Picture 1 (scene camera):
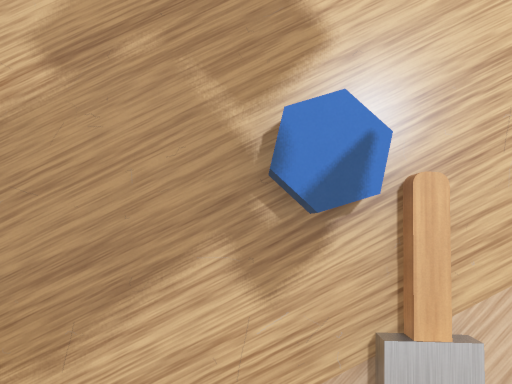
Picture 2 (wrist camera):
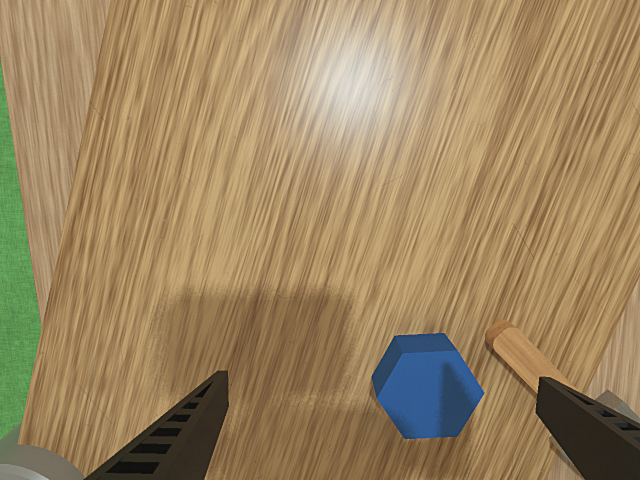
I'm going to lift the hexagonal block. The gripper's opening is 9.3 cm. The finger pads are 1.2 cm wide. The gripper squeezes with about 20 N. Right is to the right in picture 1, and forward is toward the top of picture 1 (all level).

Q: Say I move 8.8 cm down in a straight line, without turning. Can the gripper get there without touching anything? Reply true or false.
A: true
